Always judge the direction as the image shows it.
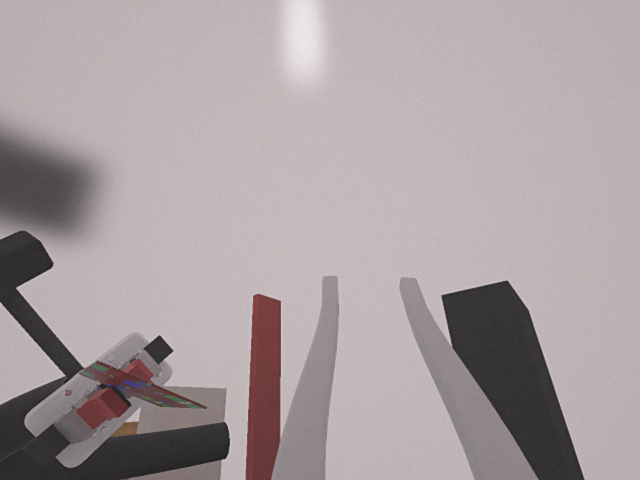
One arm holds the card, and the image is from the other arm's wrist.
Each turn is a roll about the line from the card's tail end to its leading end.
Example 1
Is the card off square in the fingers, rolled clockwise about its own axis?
No
